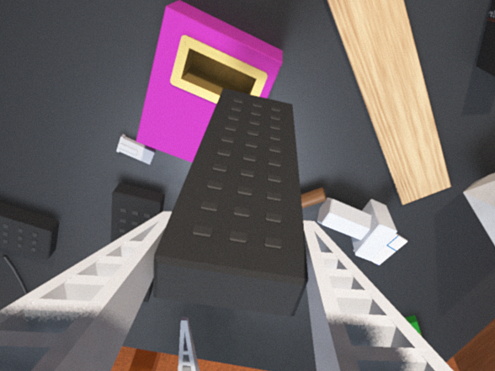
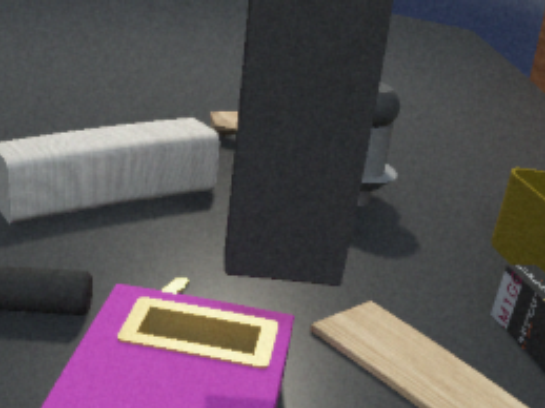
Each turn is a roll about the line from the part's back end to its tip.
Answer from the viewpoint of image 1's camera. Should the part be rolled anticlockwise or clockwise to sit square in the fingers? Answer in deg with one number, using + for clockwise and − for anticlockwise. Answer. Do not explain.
-8
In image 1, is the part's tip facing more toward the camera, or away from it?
Away
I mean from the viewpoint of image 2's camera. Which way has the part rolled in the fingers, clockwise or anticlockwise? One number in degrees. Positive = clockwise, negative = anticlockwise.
8
